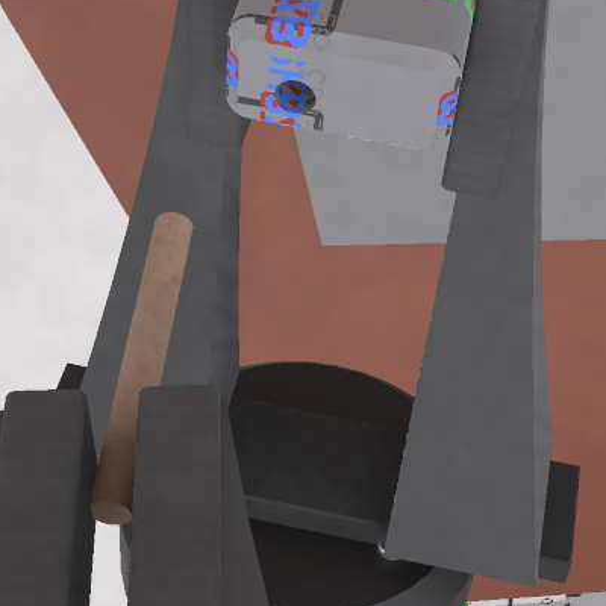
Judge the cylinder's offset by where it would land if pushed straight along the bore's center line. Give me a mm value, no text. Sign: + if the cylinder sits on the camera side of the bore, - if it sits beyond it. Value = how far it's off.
-2.4
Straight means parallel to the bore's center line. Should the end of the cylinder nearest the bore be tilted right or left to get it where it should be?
right
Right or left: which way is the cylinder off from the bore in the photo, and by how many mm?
Left, 8.3 mm
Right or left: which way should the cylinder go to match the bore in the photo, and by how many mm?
Right, 8.3 mm
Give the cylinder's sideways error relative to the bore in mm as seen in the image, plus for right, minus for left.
-8.3 mm
